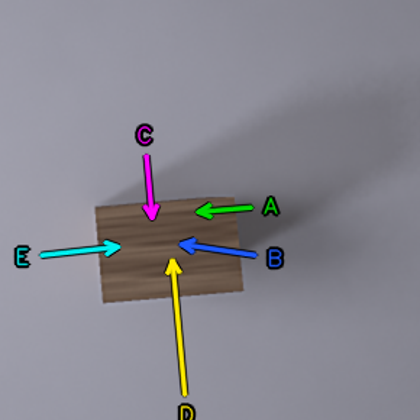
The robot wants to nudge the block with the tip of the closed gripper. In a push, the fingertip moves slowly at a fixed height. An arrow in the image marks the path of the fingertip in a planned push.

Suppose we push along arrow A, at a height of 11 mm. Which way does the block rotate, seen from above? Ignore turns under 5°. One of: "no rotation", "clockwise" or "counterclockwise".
counterclockwise
